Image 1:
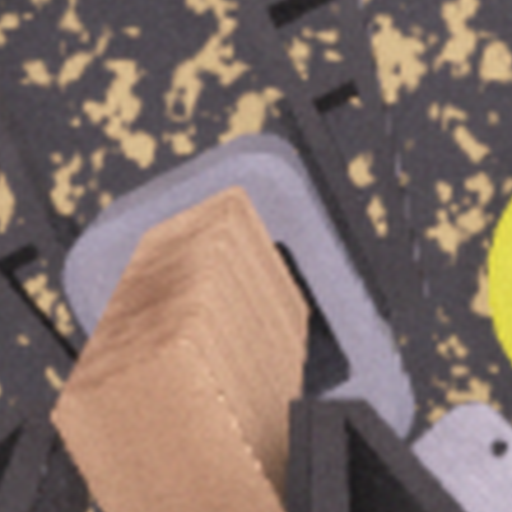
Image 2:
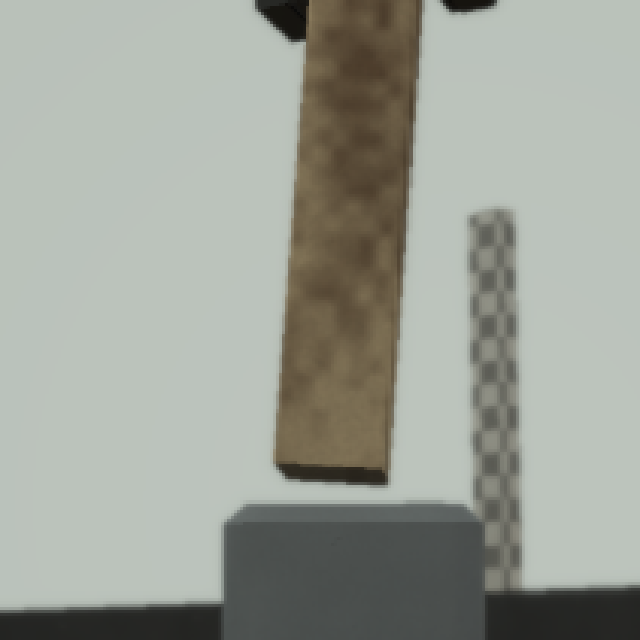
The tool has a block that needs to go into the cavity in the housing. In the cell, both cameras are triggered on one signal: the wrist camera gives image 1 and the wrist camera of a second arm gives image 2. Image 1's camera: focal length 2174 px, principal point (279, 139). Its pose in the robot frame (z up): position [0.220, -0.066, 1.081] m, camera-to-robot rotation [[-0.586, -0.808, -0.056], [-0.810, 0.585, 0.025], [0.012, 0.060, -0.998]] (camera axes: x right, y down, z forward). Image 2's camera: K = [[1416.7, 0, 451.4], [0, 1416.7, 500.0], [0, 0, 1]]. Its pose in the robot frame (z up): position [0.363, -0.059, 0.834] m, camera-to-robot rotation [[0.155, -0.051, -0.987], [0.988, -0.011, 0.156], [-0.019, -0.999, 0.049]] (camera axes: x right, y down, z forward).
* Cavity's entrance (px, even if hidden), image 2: (333, 509)
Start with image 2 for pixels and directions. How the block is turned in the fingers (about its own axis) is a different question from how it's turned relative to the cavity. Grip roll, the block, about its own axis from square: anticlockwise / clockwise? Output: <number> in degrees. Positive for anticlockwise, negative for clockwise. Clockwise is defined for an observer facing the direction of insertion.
+27.0
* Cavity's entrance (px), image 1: (265, 334)
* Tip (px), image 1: (225, 275)
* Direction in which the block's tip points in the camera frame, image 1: [0.04, -0.15, 0.99]
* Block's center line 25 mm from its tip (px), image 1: (209, 328)
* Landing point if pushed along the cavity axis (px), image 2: (333, 506)
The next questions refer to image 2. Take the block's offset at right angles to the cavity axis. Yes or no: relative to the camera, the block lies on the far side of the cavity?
No
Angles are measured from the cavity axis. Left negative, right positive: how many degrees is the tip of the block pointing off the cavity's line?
-4.2°
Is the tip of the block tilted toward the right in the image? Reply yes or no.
no
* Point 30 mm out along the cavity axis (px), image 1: (263, 383)
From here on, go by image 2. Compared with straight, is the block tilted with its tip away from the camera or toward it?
It's tilted with its tip toward the camera.
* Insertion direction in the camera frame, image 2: [0.00, 1.00, -0.05]
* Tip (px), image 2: (333, 475)
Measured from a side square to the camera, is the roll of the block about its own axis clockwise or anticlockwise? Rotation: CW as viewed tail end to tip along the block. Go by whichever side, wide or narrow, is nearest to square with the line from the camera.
Clockwise
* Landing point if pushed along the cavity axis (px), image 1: (226, 271)
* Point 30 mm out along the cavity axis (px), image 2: (333, 265)
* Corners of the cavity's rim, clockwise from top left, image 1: (174, 293), (283, 236), (357, 376), (248, 432)
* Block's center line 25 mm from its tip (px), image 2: (349, 265)
